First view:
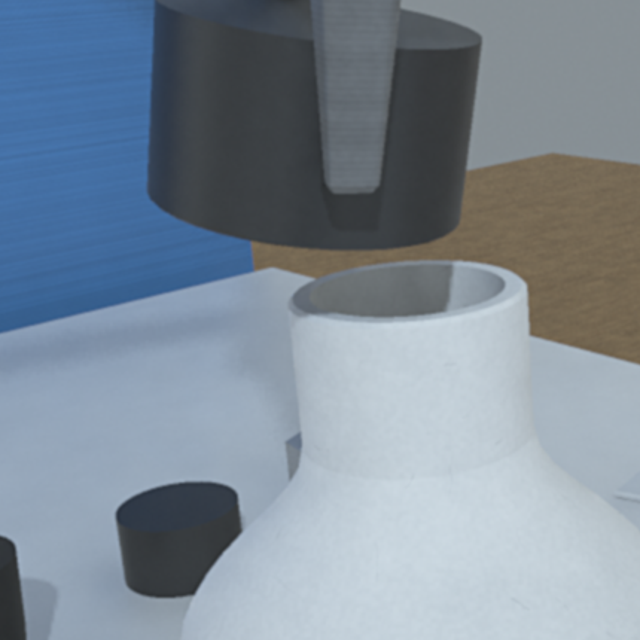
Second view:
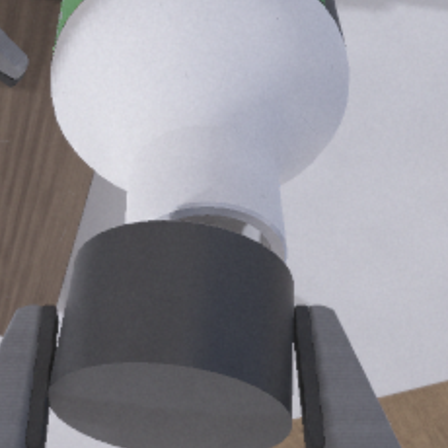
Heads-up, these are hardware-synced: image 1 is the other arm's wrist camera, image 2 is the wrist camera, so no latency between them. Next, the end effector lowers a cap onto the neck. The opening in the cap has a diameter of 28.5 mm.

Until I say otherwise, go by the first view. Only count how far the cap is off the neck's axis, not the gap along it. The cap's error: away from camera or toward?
Toward the camera.
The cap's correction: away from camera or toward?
Away from the camera.
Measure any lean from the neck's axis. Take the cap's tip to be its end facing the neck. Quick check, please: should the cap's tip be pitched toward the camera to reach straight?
Yes
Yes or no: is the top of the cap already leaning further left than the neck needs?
no
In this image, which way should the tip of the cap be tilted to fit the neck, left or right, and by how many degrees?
Right, 10 degrees
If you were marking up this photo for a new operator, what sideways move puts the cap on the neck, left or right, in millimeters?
Right, 10.1 mm
